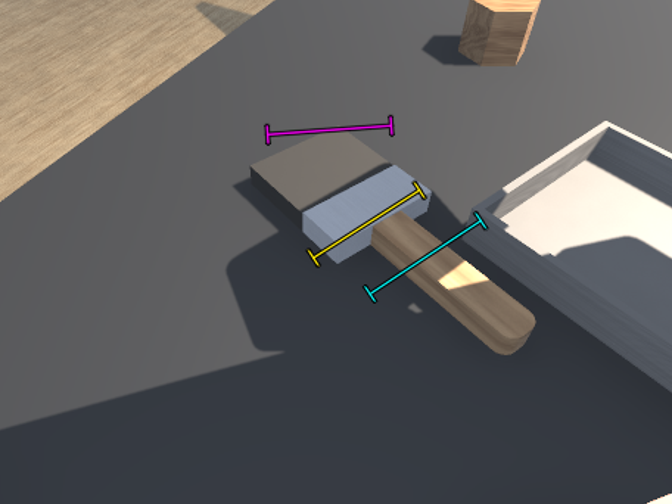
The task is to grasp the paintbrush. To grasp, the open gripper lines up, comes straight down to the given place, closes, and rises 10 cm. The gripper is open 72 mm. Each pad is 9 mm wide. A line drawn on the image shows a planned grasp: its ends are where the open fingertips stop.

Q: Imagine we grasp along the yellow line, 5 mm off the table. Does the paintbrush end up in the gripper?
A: Yes.
